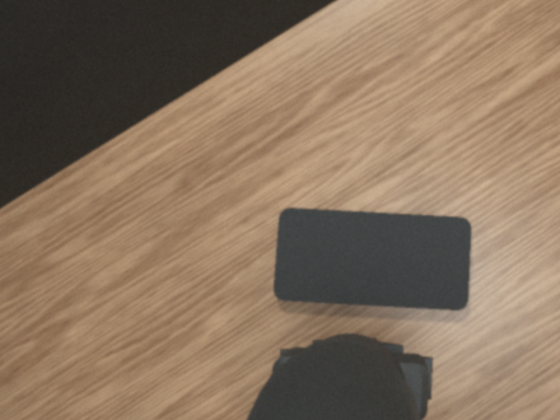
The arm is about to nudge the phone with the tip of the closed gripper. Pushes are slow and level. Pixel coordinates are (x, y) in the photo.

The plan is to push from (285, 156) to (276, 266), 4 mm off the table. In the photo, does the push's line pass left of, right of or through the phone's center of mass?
Left of it

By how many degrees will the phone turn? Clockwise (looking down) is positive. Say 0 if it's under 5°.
-28
